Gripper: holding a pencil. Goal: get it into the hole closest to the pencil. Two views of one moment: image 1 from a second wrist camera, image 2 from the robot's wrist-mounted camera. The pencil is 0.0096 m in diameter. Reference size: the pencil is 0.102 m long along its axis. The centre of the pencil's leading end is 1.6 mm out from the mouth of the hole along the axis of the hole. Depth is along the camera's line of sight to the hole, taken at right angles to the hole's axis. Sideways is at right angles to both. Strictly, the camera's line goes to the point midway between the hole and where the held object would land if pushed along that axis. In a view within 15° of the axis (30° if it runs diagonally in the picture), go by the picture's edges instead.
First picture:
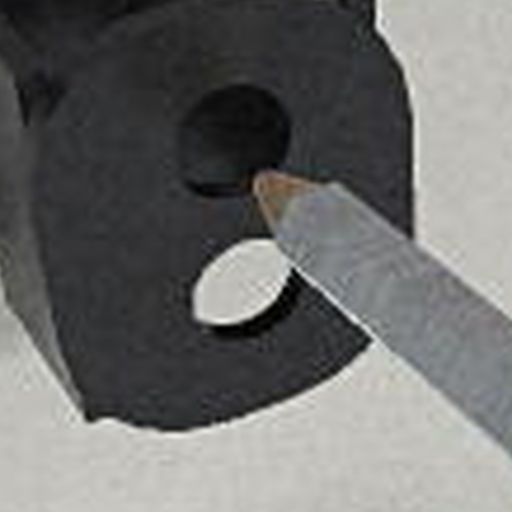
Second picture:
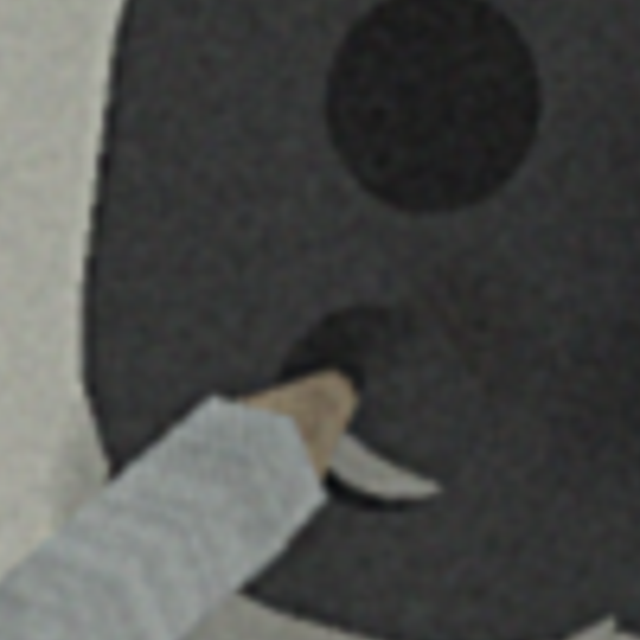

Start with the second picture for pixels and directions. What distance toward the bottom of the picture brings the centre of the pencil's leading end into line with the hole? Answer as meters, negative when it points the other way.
0.003
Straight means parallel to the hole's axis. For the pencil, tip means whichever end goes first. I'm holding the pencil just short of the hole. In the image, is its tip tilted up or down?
Up
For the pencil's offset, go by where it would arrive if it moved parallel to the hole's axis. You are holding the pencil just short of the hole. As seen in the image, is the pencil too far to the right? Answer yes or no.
No
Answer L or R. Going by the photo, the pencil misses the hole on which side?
L
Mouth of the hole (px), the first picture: (233, 143)
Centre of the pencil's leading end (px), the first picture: (250, 170)
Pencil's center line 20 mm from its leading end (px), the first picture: (342, 248)
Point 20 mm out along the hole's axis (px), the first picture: (325, 245)
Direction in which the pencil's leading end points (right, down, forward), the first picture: [-0.57, -0.48, 0.67]
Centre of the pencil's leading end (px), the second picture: (358, 372)
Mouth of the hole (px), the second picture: (373, 410)
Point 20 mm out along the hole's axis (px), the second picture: (236, 503)
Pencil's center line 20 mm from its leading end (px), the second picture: (207, 509)
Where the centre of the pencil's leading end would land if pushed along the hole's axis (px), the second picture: (368, 365)
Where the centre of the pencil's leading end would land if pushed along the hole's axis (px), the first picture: (243, 163)
